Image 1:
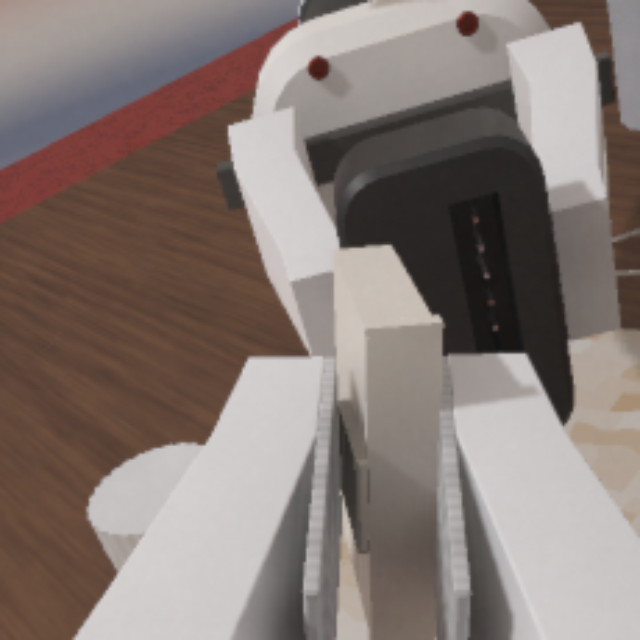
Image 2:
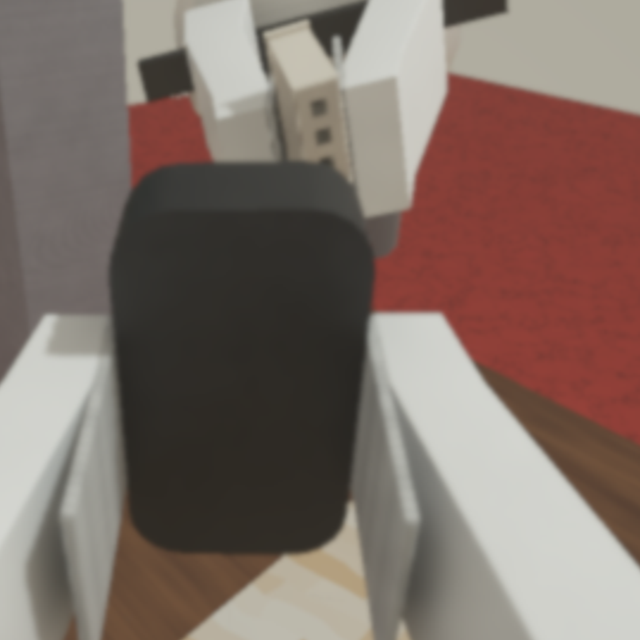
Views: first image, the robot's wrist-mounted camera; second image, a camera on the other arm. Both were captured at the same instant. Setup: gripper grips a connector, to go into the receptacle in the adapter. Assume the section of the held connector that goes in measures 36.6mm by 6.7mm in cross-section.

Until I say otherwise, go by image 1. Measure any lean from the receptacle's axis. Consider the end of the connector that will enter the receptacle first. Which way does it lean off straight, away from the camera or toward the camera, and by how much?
Away from the camera, 2.1°

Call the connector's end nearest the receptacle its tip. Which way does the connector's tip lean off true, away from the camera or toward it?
Away

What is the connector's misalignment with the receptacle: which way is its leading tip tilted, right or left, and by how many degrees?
Left, 6.9 degrees

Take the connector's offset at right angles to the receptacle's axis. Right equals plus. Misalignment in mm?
-19 mm

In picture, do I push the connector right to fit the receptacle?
Yes

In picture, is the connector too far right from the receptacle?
No

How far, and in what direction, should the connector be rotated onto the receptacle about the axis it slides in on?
12.8 degrees counterclockwise

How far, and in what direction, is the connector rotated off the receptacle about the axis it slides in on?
12.8 degrees clockwise

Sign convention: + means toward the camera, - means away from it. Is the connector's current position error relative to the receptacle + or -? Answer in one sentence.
The error is +.

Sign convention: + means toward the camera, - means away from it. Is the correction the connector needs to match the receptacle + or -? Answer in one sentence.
The correction is -.
